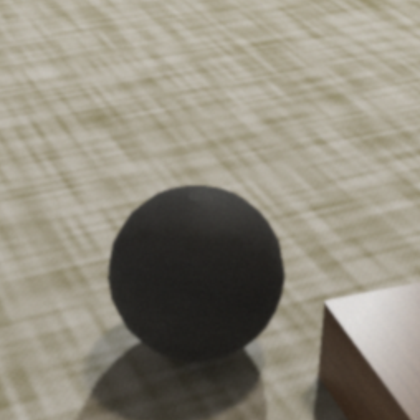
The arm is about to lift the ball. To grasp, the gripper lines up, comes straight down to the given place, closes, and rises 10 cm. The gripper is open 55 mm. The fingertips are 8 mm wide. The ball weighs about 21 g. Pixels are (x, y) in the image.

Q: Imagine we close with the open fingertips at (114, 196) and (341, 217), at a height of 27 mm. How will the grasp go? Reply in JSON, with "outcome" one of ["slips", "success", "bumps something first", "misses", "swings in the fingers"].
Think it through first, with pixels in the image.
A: Way in: clear.
The fingers overlap it by 6 mm from their tips.
They meet a corner or a slope.
That's too steep for friction to hold.
Answer: {"outcome": "slips"}
